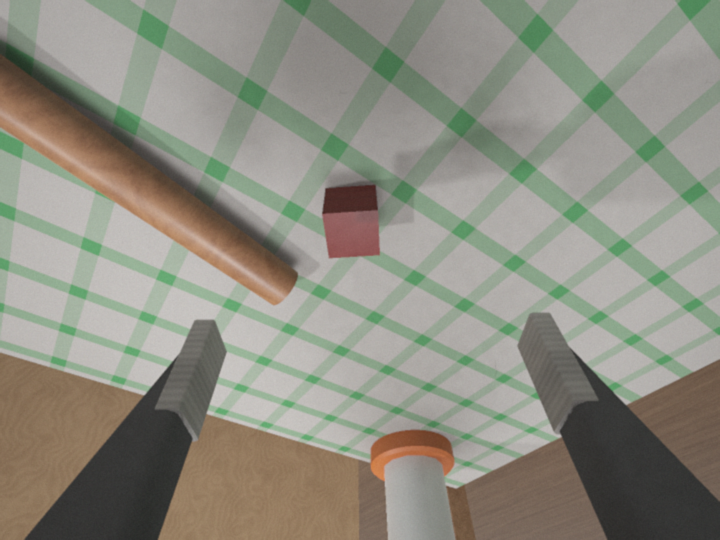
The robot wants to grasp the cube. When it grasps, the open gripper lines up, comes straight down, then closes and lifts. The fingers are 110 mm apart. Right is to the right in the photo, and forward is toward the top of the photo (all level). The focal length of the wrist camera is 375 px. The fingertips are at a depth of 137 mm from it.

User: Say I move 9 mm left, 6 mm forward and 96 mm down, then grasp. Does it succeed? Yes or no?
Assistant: Yes

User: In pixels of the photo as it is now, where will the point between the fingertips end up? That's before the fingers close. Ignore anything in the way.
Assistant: (349, 193)

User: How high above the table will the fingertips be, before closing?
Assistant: 8 mm
